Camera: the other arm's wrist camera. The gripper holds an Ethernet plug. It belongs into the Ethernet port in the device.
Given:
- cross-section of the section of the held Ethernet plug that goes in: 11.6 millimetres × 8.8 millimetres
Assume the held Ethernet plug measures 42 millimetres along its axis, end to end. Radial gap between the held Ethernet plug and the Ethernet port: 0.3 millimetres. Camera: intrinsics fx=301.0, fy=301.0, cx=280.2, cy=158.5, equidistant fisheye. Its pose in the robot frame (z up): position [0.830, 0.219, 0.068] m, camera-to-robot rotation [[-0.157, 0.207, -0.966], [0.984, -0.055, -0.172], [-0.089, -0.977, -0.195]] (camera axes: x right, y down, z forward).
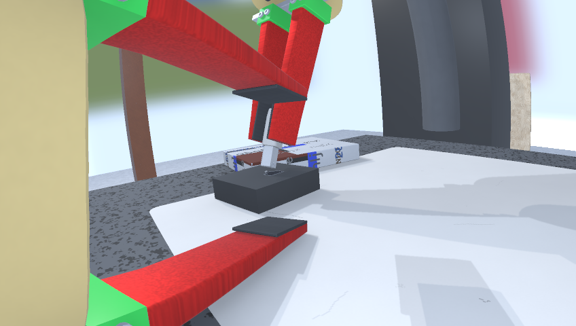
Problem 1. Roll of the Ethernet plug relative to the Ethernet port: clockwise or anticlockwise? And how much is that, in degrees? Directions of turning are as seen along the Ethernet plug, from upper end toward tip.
Hard to tell from this view: probably between 11° anticlockwise and 41° anticlockwise. A closer look or another angle would help.
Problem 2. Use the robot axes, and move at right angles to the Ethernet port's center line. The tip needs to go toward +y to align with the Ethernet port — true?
yes
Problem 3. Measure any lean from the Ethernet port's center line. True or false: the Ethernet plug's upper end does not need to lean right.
true
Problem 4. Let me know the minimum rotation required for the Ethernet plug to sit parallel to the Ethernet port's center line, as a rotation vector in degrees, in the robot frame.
[11, 19, 0]
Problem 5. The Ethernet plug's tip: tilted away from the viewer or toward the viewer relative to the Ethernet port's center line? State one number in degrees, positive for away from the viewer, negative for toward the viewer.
-16
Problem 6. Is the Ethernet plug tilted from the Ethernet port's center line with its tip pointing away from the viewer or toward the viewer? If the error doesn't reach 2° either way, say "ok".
toward
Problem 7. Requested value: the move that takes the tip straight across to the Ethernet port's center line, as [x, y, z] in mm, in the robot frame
[2.0, 3.8, 0.0]
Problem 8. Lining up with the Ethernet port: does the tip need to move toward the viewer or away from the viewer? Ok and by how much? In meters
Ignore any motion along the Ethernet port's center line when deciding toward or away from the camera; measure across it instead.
Unclear from this view: somewhere between 0.014 m toward and 0.001 m toward. I'd look again from closer, or from another side.
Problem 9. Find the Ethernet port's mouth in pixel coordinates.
[273, 173]
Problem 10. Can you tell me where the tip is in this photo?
[268, 167]
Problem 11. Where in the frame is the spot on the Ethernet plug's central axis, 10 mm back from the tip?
[270, 153]
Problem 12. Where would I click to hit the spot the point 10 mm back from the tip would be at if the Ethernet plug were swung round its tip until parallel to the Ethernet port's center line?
[267, 153]
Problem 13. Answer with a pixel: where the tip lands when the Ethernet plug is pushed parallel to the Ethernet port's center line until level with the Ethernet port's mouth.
[269, 172]
